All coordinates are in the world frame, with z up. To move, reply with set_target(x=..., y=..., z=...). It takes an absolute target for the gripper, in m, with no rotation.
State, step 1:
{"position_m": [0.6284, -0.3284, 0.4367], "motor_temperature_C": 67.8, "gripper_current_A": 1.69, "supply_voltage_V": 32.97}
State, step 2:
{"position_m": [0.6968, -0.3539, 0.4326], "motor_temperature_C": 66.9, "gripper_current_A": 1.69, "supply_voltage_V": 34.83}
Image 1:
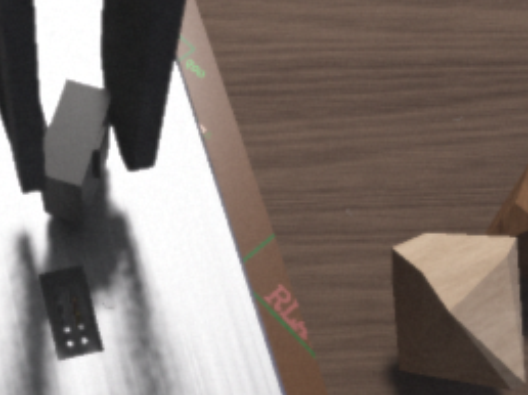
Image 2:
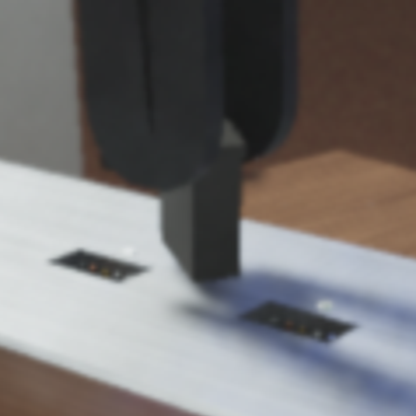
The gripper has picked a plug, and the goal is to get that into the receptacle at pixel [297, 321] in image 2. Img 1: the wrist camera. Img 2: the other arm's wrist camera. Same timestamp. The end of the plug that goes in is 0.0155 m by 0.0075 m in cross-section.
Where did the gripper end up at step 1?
[0.6284, -0.3284, 0.4367]

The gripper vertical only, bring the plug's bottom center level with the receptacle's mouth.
set_target(x=0.6968, y=-0.3539, z=0.4304)
